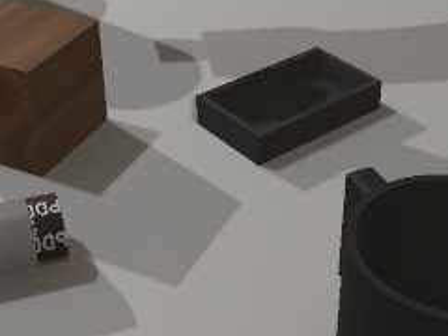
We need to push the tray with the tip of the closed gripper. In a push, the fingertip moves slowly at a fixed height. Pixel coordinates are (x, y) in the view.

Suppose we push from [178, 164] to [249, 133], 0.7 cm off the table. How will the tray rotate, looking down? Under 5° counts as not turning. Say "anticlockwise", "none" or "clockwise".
none
